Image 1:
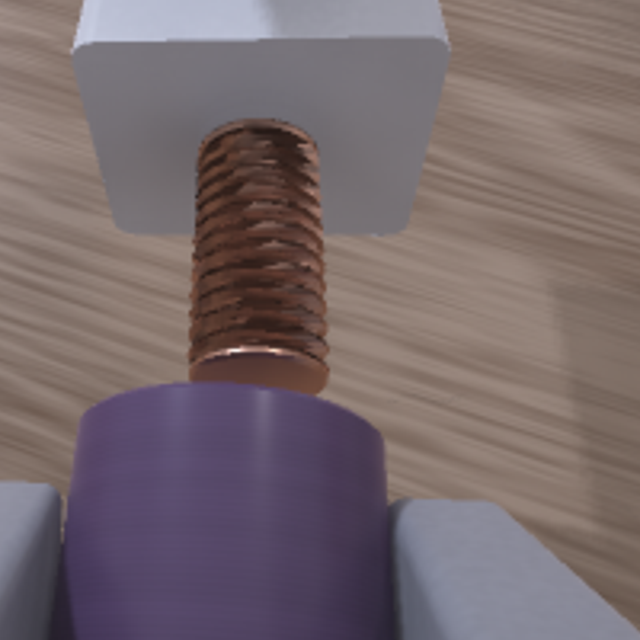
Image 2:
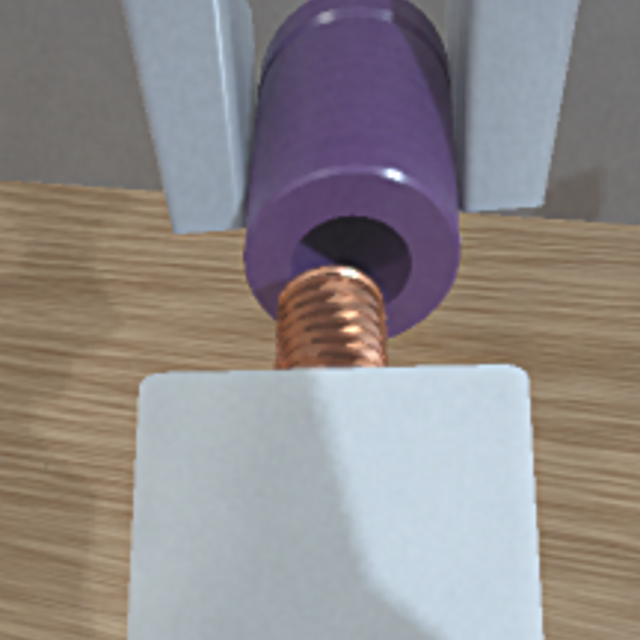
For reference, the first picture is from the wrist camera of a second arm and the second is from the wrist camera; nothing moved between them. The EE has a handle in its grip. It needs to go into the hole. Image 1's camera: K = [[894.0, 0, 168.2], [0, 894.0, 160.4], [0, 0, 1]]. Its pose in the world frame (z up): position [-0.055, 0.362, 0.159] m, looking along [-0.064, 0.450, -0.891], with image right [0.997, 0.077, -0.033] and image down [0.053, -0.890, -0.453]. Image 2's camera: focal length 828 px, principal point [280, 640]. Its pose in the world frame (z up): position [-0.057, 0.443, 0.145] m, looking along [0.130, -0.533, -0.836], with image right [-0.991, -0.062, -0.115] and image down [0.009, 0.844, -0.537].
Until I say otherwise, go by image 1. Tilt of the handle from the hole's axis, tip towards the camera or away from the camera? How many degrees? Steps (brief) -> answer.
Tip at [257, 383]
30 mm back along its center line: [257, 54]
If it were straight, that would be at [265, 54]
The difference has a component of 0.4 px away from the camera
At about 7.66 px/mm, that's 0.4 / 7.66 = 0.1 mm
Its back end leans asin(0.1 / 30) = 0° that way
=> 0°
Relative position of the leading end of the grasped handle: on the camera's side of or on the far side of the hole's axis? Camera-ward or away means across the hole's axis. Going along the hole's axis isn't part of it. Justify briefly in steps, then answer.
Image 1: tip at [257, 383], hole at [229, 436]
Image 2: tip at [330, 307], hole at [350, 268]
Let g be the gap along the axis, d the offset away from image 1's camera, and s the offset to the right in image 1
s ≈ 1.8 mm
In image 1 it looks 3.6 mm out along the axis: 0.95 g - 0.31 d = 3.6
In image 2 it looks 3.2 mm out along the axis: 0.66 g + 0.75 d + 0.02 s = 3.2
Solving: g = 4.0 mm, d = 0.7 mm
=> far side
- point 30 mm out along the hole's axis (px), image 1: [244, 83]
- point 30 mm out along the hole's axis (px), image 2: [346, 550]
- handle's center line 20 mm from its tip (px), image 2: [331, 491]
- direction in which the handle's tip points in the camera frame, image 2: [0.02, -0.91, 0.41]
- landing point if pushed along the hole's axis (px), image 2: [331, 275]
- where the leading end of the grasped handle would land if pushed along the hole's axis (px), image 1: [256, 441]
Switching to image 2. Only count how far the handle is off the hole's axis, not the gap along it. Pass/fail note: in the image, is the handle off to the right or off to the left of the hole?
Off to the left
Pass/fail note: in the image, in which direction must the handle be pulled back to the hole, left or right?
Right
